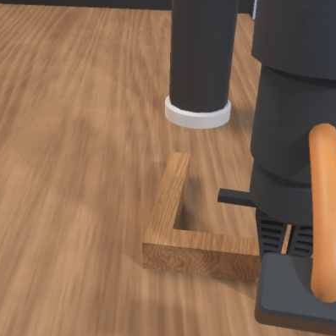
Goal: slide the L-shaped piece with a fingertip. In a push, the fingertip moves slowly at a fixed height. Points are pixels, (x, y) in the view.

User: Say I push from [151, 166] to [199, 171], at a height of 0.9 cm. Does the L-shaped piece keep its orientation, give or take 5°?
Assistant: No.
